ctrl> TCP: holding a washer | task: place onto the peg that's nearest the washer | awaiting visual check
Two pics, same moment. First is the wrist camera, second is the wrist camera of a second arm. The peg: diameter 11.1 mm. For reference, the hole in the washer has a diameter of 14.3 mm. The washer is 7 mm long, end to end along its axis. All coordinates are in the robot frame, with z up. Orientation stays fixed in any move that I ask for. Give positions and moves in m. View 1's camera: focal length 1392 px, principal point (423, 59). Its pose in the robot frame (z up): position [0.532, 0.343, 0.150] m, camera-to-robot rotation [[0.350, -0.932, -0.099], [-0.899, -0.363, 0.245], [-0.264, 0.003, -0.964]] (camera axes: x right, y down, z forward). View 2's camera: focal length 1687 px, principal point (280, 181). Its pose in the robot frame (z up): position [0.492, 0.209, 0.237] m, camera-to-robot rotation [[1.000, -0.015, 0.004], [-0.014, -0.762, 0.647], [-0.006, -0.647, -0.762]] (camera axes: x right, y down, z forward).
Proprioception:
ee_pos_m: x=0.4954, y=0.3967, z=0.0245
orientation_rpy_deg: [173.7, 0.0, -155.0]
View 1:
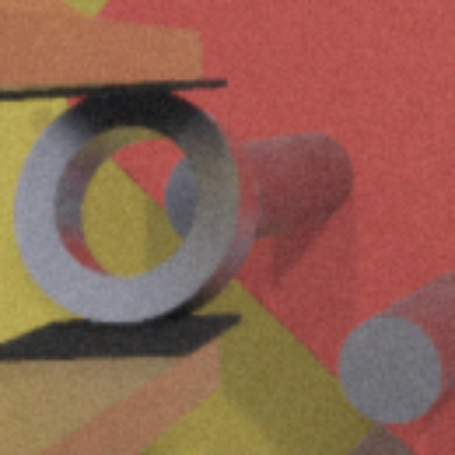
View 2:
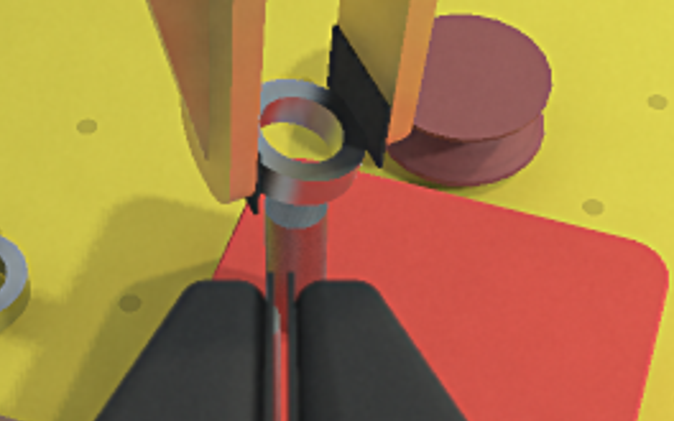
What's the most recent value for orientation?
[173.7, 0.0, -155.0]
